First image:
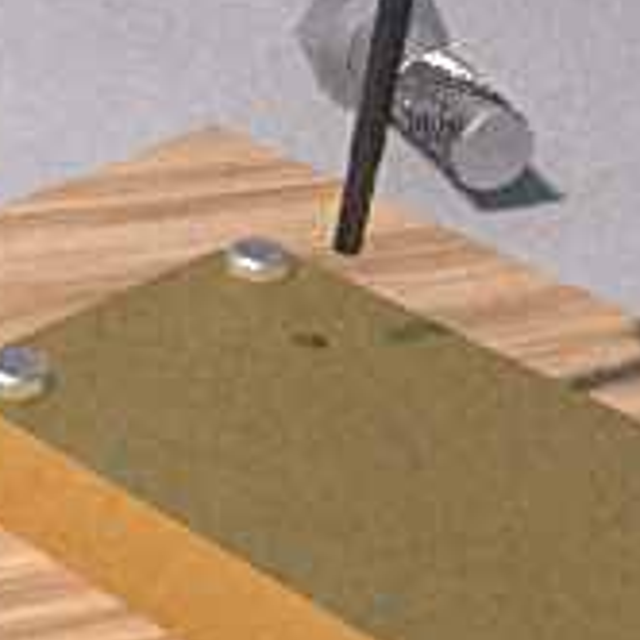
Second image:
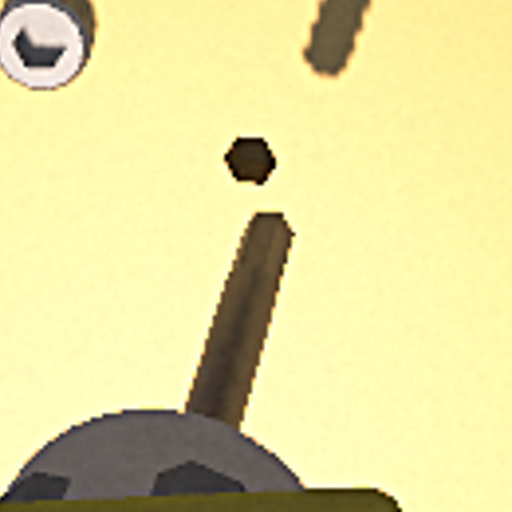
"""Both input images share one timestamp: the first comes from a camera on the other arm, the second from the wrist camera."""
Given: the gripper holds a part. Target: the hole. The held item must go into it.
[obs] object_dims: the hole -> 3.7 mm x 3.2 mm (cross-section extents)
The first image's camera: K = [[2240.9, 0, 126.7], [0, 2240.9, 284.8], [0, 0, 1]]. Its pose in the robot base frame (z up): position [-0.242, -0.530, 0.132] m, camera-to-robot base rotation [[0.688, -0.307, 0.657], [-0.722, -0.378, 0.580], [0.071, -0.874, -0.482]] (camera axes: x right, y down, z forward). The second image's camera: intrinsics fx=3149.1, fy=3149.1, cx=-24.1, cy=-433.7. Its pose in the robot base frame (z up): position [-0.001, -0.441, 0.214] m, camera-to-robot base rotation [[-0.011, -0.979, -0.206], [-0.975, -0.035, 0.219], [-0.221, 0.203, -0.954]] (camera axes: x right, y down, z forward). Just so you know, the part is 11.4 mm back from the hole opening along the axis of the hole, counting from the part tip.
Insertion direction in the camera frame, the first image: [-0.07, 0.87, 0.48]
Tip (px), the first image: [346, 250]
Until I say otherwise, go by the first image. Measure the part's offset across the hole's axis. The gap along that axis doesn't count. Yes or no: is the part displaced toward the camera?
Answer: Yes
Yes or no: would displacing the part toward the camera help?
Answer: No
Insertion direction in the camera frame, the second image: [0.22, -0.20, 0.95]
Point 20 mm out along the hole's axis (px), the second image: [204, 288]
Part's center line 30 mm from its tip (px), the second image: [209, 428]
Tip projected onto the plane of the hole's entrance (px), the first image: [333, 351]
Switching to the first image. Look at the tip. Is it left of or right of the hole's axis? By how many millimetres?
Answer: Right, 2.3 mm
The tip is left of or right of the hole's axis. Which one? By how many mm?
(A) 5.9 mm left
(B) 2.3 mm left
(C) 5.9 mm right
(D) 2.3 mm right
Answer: D
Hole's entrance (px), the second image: [250, 160]
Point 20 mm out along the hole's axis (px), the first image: [333, 162]
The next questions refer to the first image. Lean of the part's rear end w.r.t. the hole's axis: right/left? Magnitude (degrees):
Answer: Right, 3 degrees
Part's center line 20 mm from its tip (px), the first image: [384, 60]
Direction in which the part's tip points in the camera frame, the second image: [0.20, -0.14, 0.97]
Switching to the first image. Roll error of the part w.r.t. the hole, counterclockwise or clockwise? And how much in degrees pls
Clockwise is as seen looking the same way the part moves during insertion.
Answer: Counterclockwise, 2 degrees
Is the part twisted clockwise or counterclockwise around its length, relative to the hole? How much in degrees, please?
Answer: Counterclockwise, 2 degrees
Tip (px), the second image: [269, 231]
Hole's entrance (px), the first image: [310, 341]
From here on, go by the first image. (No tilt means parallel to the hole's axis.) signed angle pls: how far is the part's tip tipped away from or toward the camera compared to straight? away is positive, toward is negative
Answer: -2°
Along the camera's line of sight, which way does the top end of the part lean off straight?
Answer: Away from the camera
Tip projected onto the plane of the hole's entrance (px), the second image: [292, 161]
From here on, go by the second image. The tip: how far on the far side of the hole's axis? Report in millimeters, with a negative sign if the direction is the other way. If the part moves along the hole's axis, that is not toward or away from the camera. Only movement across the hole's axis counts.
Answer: -1.0
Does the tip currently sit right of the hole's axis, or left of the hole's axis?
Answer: Right
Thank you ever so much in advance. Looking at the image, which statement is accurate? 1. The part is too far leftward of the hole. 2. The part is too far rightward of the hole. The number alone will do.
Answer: 2
